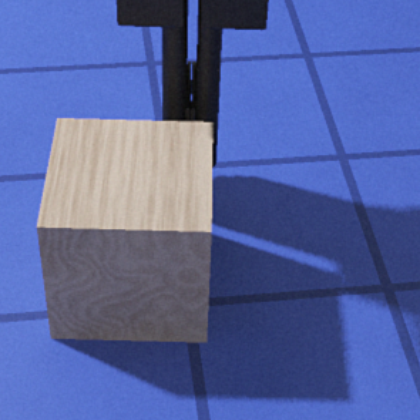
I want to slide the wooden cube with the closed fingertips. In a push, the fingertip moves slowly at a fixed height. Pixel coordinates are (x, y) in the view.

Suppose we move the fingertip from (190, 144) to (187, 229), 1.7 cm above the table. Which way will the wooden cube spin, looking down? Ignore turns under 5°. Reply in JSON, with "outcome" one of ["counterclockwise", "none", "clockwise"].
{"outcome": "clockwise"}
